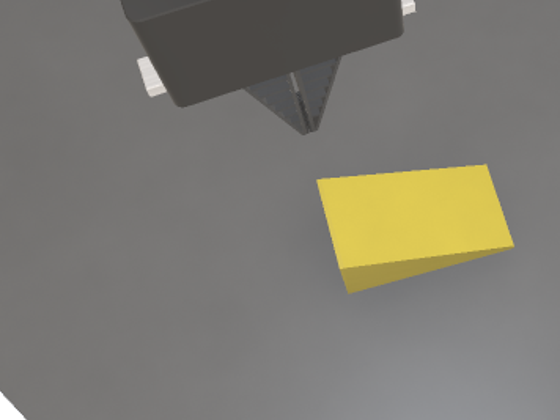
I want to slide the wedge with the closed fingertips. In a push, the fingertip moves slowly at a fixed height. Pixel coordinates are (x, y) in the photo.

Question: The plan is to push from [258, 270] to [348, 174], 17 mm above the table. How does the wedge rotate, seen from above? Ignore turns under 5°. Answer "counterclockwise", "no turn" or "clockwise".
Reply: clockwise
